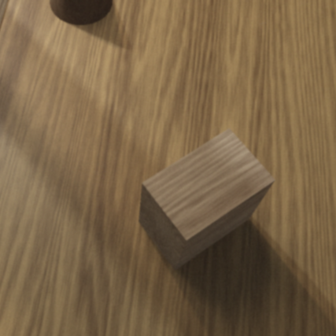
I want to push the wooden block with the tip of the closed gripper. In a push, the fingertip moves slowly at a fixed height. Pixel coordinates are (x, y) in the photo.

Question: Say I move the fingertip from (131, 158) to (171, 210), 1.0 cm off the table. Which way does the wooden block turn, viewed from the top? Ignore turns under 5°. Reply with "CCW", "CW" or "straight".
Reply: CCW
